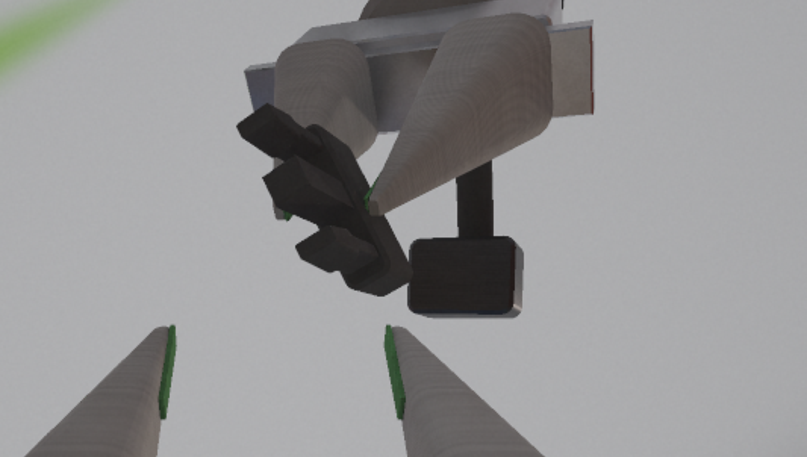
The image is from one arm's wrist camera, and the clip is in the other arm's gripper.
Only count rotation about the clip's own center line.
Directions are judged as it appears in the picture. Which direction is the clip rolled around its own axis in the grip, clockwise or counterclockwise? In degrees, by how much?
counterclockwise, 29 degrees
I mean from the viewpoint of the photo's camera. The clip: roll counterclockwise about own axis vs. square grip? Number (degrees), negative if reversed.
29
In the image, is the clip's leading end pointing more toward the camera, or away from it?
toward
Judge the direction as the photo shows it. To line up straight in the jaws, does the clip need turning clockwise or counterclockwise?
clockwise
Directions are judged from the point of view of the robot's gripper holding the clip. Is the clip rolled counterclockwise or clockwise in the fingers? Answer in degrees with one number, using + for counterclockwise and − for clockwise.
-29
